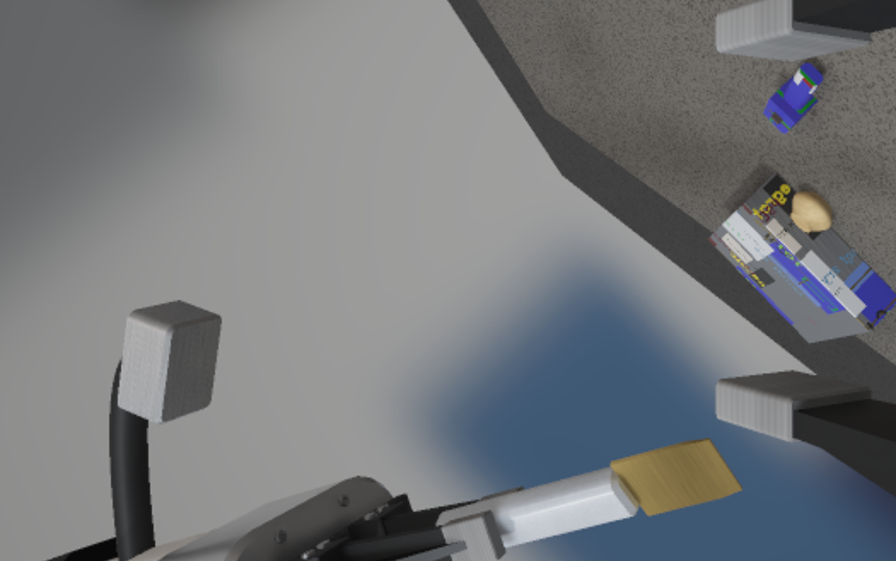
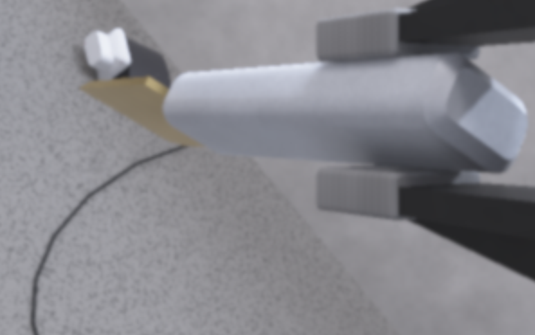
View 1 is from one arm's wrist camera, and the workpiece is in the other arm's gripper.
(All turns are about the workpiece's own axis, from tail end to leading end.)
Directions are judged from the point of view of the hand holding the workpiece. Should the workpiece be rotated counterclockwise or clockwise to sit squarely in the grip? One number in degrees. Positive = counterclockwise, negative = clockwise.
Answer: 29
